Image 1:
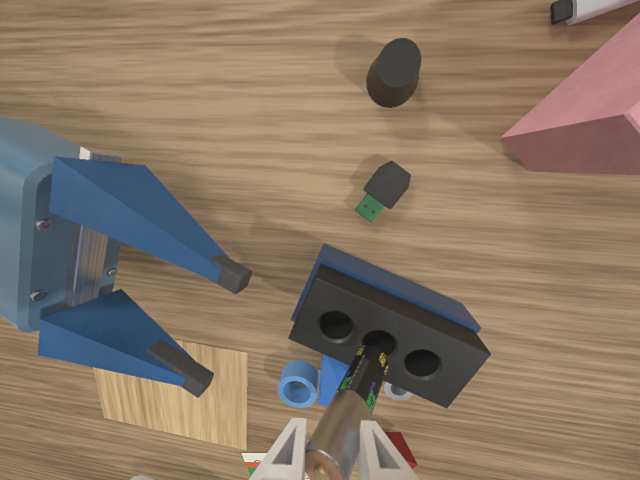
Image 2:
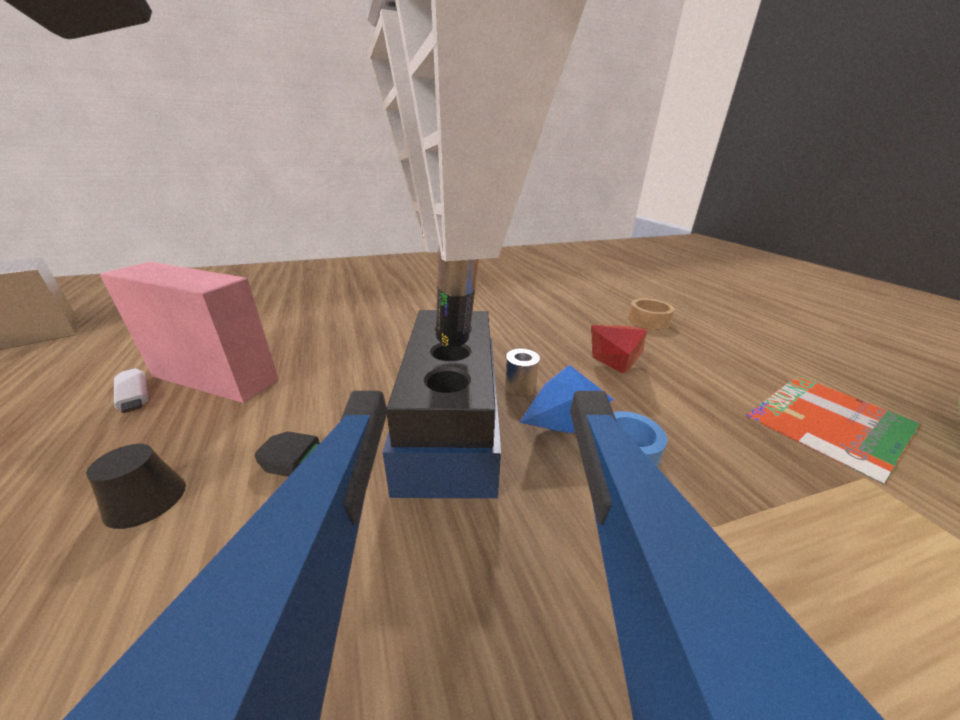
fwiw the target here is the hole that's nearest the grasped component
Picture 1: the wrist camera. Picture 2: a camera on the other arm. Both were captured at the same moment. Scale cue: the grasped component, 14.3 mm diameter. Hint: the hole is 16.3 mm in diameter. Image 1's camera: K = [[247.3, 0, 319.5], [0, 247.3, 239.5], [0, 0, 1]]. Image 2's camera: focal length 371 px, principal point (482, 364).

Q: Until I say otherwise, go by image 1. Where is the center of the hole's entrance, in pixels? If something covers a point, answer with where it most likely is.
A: (378, 346)

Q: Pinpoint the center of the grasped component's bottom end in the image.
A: (372, 359)

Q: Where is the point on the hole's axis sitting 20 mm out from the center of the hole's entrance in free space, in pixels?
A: (383, 379)

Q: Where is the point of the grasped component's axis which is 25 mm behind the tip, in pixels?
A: (353, 402)

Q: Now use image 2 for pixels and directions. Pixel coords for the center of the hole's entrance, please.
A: (450, 351)

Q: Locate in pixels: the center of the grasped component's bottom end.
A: (452, 335)

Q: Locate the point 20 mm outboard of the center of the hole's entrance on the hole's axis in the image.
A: (449, 309)

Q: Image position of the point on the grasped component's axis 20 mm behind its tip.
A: (455, 298)

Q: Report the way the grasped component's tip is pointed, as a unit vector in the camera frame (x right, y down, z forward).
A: [-0.12, 0.64, 0.76]

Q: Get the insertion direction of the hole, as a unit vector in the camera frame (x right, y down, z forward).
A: [-0.03, 0.86, 0.52]

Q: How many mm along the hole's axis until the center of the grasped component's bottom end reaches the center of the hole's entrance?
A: 9.6 mm

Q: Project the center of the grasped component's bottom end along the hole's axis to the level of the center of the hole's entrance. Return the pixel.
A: (452, 354)

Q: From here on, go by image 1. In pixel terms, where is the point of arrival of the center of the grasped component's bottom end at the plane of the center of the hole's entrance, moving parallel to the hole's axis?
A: (371, 344)

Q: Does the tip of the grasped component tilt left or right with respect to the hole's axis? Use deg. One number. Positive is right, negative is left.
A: 19

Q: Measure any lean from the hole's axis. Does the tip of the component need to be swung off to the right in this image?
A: No.

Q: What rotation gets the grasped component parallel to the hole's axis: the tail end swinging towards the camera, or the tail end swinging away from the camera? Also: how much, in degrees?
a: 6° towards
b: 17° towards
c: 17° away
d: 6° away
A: d

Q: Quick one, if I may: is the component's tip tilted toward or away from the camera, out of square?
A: Away

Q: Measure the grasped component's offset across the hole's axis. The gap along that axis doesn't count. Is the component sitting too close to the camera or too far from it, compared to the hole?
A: Too close

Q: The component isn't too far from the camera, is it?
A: No, it isn't.

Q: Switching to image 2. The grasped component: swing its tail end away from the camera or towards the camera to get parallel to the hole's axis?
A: away

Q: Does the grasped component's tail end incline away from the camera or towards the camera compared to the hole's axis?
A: towards
